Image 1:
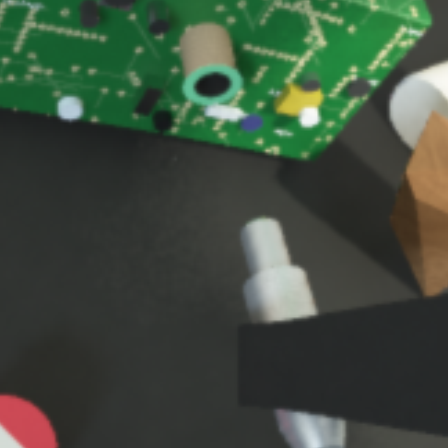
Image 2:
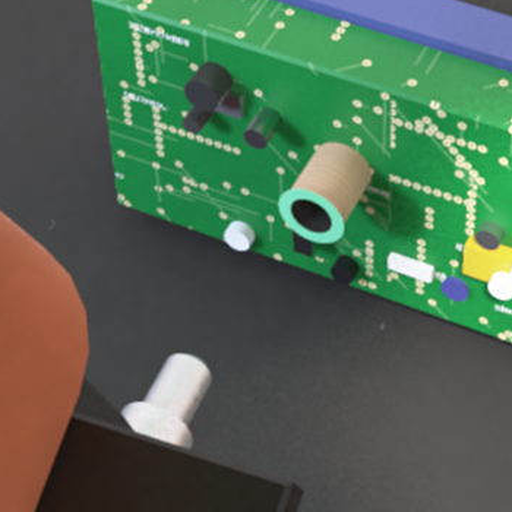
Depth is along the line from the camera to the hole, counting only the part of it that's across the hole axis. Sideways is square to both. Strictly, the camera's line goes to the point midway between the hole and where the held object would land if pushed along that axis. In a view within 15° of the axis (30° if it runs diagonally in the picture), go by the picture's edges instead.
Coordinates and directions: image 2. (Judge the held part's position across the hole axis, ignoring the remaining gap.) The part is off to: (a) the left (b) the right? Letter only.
a
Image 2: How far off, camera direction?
7 mm too close to the camera.
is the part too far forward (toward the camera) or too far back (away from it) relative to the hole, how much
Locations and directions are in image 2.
too far forward, 7 mm
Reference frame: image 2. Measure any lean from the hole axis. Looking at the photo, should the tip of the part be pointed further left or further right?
It should be pointed further right.
